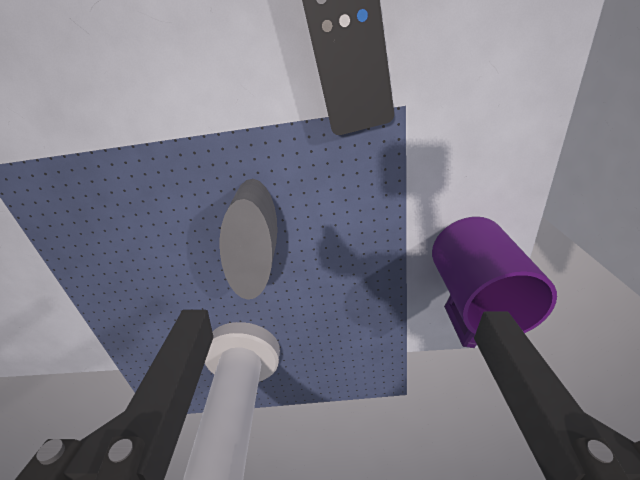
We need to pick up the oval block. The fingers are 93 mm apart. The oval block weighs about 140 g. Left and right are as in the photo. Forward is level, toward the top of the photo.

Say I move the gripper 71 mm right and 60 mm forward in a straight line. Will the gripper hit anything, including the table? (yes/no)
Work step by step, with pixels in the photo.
Path of the gripper's tip: [345, 325] to [630, 155]
Height above the table: 203 mm to 203 mm
Nothing is in the way.
Answer: no
